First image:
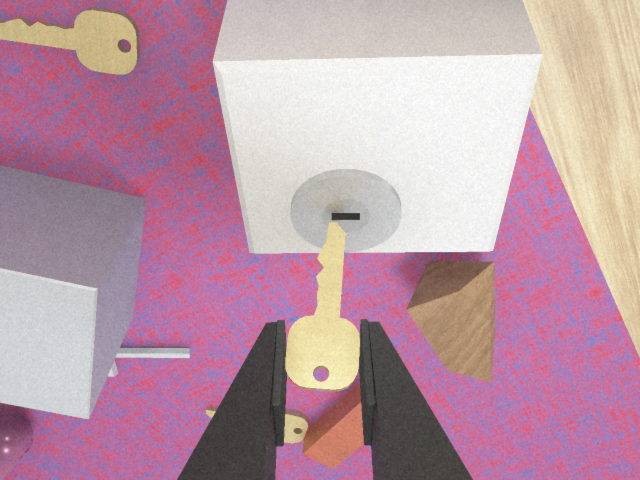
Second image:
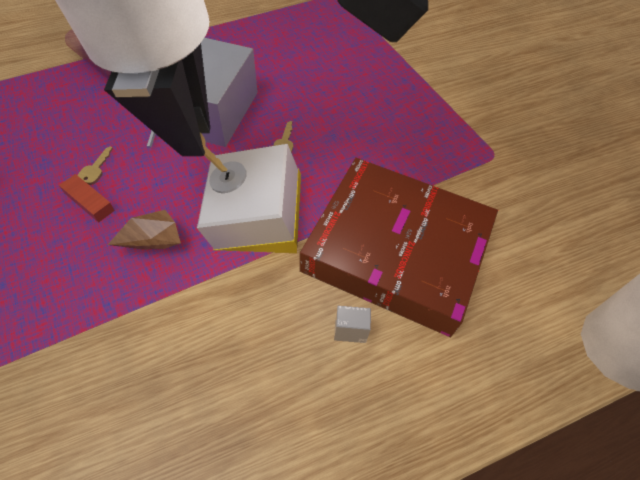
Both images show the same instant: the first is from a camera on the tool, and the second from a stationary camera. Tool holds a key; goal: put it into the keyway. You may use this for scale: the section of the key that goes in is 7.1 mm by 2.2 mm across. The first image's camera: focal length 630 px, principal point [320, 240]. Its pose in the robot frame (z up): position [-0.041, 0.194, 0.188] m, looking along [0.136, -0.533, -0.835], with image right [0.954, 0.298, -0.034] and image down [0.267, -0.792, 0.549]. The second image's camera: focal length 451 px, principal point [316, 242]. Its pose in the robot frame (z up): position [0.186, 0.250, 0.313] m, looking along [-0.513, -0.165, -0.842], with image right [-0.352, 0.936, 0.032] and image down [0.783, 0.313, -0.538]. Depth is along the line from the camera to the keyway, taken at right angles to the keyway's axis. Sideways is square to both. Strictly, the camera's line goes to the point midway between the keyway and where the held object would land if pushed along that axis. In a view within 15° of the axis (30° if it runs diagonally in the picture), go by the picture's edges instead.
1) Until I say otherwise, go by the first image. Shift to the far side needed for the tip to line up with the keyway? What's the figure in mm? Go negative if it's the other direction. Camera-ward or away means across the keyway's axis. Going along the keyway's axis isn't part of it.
-1
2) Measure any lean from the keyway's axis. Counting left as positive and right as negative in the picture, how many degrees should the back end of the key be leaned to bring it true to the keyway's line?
-3.5°
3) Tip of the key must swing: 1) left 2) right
1
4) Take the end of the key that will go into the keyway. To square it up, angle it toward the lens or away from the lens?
Away from the lens
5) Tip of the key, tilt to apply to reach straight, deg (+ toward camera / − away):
-18.2°
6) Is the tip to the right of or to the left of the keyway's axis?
Left
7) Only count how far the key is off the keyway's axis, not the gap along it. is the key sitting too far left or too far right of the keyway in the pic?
too far left
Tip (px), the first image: [332, 224]
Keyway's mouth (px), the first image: [345, 216]
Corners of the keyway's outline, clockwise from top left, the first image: [331, 213], [360, 212], [360, 219], [331, 220]
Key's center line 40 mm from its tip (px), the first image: [321, 371]
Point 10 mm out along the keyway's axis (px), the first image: [345, 244]
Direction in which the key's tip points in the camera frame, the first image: [0.08, -0.92, 0.39]
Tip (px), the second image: [226, 170]
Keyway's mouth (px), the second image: [227, 176]
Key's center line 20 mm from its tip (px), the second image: [208, 153]
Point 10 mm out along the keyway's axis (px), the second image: [222, 167]
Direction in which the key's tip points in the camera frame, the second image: [0.52, 0.53, 0.67]
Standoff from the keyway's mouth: 2 mm
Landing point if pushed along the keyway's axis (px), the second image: [227, 172]
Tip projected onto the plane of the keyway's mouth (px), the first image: [333, 217]
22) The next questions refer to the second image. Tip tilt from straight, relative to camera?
12.8° toward the camera.
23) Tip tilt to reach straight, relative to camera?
12.8° away from the camera.
